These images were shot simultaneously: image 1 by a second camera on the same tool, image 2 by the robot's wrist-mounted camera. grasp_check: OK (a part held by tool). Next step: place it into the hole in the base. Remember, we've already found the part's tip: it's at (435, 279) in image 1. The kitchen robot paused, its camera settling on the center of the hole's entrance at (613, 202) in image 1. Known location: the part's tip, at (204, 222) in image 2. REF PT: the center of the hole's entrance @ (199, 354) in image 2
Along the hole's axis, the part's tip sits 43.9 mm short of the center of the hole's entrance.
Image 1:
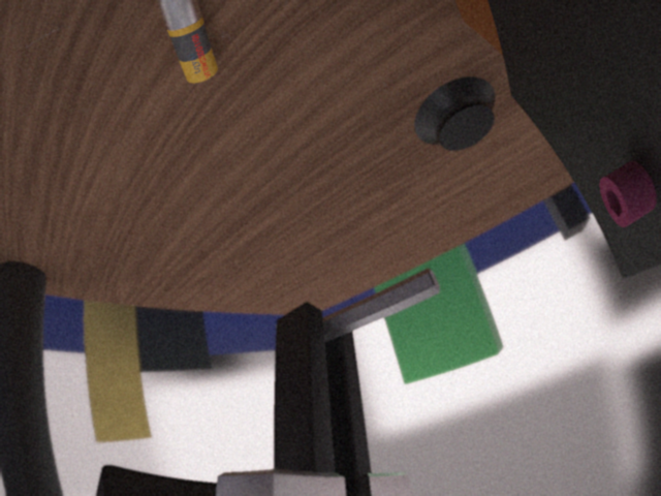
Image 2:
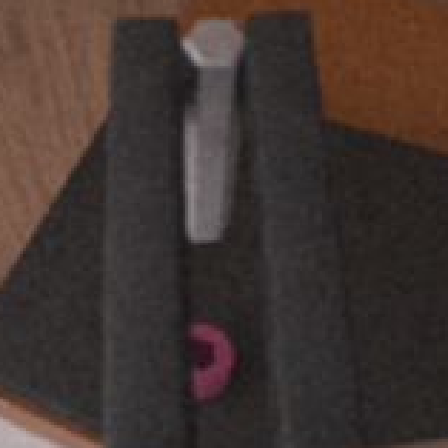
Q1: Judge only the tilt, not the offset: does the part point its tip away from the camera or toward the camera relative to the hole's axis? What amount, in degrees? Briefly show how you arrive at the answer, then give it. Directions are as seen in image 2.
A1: If it were straight, the part would be seen about 28° from end-on
It's seen about 25° from end-on
Its rear end leans 28 - 25 = 3° toward the camera, so its tip points away from the camera
Final answer: away, 3 degrees

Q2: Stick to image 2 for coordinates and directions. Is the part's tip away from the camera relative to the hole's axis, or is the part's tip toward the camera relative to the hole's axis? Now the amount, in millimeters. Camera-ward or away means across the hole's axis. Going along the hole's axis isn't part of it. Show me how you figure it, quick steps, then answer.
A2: Image 2: tip at (204, 222), hole at (199, 354)
Image 1: tip at (435, 279), hole at (613, 202)
Let g be the gap along the axis, d the offset away from image 2's camera, and s the offset to the right in image 2
s ≈ 0.7 mm
In image 2 it looks 17.2 mm out along the axis: 0.33 g + 0.95 d - 0.01 s = 17.2
In image 1 it looks 40.4 mm out along the axis: 0.91 g + 0.21 d - 0.35 s = 40.4
Solving: g = 44.0 mm, d = 2.8 mm
Final answer: away, 2.8 mm

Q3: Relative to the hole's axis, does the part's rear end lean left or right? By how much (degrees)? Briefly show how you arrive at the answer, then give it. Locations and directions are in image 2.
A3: Tip at (204, 222)
30 mm back along its center line: (212, 95)
If it were straight, that would be at (207, 83)
The difference has a component of 5.5 px right
At about 10.05 px/mm, that's 5.5 / 10.05 = 0.5 mm
Its rear end leans asin(0.5 / 30) = 1° that way, so its tip points left
Final answer: right, 1 degree
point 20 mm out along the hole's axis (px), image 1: (539, 244)
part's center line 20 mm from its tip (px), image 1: (360, 314)
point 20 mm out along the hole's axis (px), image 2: (199, 312)
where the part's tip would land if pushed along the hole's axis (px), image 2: (203, 338)
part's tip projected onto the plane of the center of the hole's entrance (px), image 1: (606, 190)
